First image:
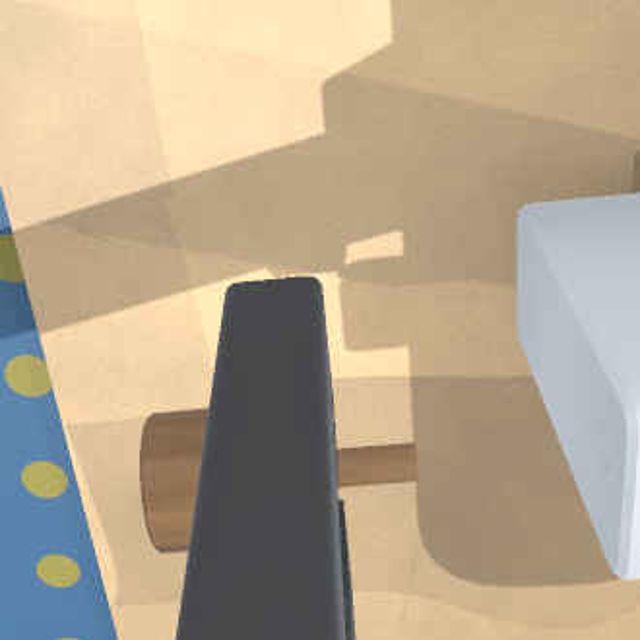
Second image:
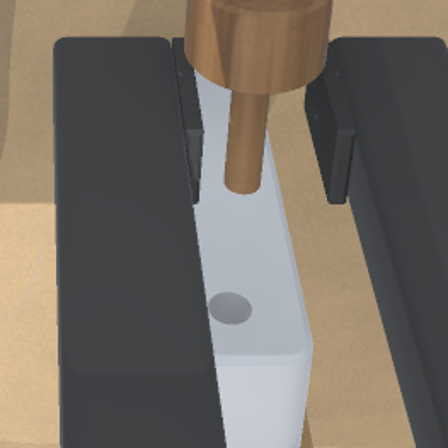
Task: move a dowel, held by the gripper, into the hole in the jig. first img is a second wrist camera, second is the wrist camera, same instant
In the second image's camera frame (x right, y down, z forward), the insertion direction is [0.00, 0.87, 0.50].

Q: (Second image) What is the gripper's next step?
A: It's lined up and straight, so slide it straight in.

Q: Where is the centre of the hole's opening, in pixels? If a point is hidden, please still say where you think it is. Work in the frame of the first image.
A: (603, 446)

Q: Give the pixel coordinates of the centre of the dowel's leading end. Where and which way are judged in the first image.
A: (416, 461)

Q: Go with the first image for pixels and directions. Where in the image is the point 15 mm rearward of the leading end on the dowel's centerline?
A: (281, 472)

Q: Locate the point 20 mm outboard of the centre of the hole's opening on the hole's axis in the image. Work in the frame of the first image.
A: (421, 460)

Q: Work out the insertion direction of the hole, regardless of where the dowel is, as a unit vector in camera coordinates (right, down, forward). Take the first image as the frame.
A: [0.99, -0.09, -0.05]

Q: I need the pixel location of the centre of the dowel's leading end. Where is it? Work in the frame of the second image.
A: (242, 182)

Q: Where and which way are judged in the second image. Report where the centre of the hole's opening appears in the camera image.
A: (229, 308)

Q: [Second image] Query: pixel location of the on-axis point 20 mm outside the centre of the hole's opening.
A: (241, 185)

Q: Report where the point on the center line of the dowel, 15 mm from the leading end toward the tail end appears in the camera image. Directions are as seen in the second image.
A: (251, 79)

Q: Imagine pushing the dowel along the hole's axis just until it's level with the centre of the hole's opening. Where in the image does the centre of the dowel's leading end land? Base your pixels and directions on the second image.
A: (230, 309)

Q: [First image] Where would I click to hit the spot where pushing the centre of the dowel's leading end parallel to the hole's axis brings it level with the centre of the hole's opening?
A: (604, 446)
